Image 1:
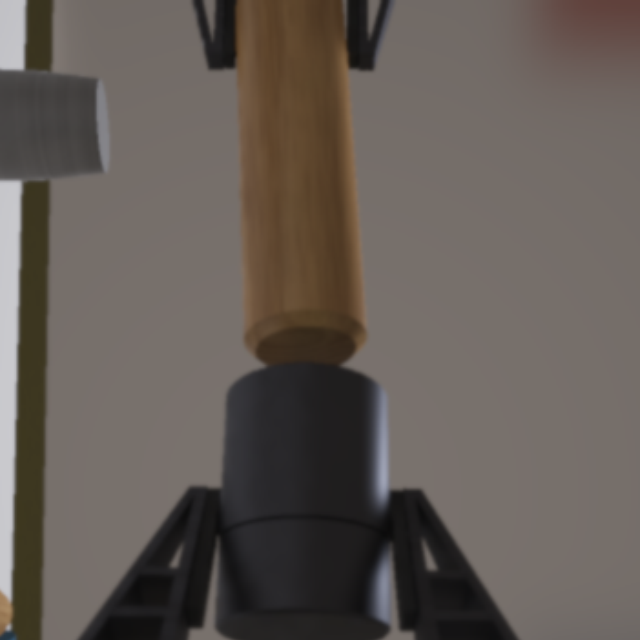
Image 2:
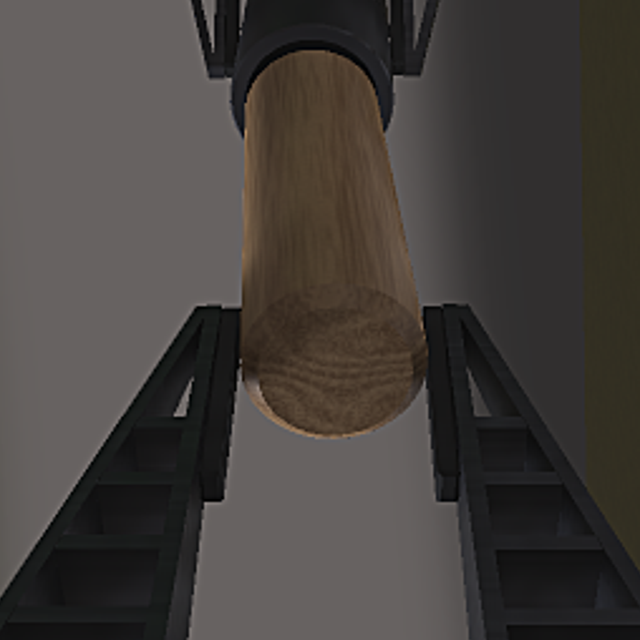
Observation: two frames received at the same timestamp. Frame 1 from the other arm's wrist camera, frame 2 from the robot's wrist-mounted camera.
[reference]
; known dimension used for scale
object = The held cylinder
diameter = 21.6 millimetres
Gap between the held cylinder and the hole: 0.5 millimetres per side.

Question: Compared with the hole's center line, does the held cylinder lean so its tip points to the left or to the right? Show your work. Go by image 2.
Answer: Tip at (311, 108)
50 mm back along its center line: (324, 257)
If it were straight, that would be at (302, 271)
The difference has a component of 21.1 px to the right
At about 7.62 px/mm, that's 21.1 / 7.62 = 2.8 mm
Its rear end leans asin(2.8 / 50) = 3° that way, so its tip points to the left
Answer: Left
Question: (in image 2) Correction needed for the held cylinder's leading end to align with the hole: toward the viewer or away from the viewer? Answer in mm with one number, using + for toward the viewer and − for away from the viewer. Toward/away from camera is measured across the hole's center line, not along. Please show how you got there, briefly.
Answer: Image 2: tip at (311, 108), hole at (311, 102)
Image 1: tip at (306, 350), hole at (306, 400)
Let g be the gap along the axis, d the offset away from image 2's camera, and s the offset to the right in image 2
s ≈ 0.0 mm
In image 2 it looks 1.0 mm out along the axis: 0.42 g + 0.91 d = 1.0
In image 1 it looks 8.6 mm out along the axis: 0.9 g - 0.44 d - 0.04 s = 8.6
Solving: g = 8.2 mm, d = -2.7 mm
Answer: -2.7
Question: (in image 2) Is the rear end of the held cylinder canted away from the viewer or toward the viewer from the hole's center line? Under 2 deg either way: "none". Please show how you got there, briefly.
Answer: Tip at (311, 108)
50 mm back along its center line: (324, 257)
If it were straight, that would be at (302, 271)
The difference has a component of 14.1 px toward the viewer
At about 6.43 px/mm, that's 14.1 / 6.43 = 2.2 mm
Its rear end leans asin(2.2 / 50) = 3° that way, so its tip points away from the viewer
Answer: Toward
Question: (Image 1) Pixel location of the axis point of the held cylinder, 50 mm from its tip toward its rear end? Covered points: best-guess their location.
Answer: (294, 115)
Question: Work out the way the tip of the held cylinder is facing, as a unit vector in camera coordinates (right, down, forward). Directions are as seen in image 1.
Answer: [0.04, 0.95, -0.32]
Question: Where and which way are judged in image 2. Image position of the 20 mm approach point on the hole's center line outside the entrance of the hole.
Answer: (308, 156)
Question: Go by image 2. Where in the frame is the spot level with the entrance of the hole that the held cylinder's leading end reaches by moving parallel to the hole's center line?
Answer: (312, 87)
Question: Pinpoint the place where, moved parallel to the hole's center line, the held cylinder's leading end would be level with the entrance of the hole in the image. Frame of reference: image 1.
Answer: (305, 392)
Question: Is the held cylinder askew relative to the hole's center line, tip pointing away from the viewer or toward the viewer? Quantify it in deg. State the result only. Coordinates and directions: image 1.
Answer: Away, 2 deg
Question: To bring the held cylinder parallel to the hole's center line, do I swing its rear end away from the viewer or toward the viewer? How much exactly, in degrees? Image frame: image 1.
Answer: Away, 2 deg
